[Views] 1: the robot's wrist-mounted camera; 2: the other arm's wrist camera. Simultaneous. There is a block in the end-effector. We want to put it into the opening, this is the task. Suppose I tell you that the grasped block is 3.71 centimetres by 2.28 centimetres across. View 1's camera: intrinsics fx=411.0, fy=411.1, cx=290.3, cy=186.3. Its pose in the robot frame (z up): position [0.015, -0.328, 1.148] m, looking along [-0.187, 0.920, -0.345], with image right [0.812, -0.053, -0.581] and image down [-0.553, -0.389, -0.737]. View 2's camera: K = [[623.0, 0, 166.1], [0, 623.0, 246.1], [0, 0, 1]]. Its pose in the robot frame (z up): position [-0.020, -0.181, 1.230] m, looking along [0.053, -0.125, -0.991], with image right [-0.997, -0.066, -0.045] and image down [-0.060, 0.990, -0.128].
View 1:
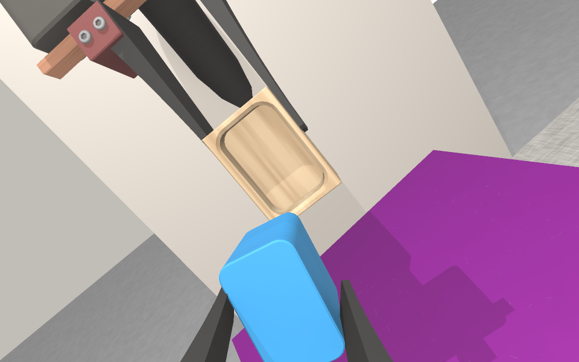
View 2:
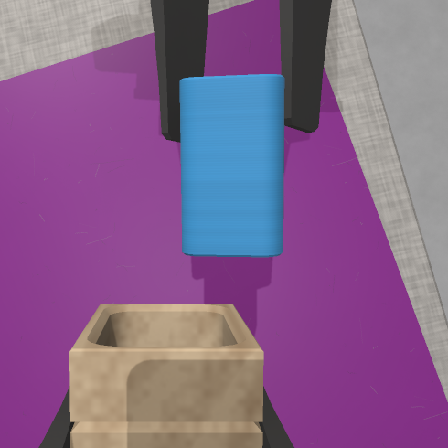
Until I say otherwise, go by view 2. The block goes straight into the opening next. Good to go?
No. Tilt the block's tail end 5 degrees to the far side, pivoting on its leading end. Twist it 11 degrees counterclockwise, as seen from its tail end. Shift the block 15.3 mm left and 33.9 mm to the near side. Then slide it straight in.
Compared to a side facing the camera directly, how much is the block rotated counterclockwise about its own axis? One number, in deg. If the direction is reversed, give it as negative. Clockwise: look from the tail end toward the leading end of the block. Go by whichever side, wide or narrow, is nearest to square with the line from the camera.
-4
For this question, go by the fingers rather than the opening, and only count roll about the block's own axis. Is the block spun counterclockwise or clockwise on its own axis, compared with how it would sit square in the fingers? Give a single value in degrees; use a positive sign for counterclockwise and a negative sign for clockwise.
28
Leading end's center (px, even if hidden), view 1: (290, 266)
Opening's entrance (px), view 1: (272, 161)
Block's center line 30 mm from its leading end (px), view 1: (284, 299)
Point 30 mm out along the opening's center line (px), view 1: (266, 175)
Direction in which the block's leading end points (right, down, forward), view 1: [0.06, -0.13, 0.99]
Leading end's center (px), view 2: (236, 244)
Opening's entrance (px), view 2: (166, 322)
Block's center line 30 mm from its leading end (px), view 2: (236, 121)
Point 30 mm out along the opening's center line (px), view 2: (166, 169)
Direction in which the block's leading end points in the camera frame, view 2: [0.02, 0.99, 0.15]
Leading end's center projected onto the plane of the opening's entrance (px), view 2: (236, 296)
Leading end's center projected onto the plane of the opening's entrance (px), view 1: (290, 253)
